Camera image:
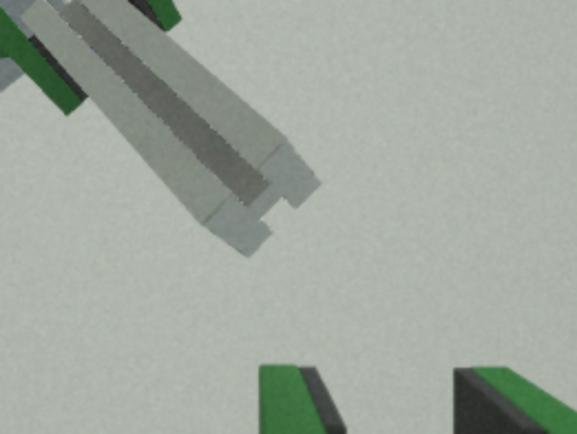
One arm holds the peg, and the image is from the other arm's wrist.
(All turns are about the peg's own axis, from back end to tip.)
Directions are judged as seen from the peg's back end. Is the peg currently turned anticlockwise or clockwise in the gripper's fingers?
Clockwise
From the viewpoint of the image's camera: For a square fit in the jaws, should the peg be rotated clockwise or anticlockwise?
Clockwise
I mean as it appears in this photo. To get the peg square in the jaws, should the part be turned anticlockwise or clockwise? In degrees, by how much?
8 deg clockwise
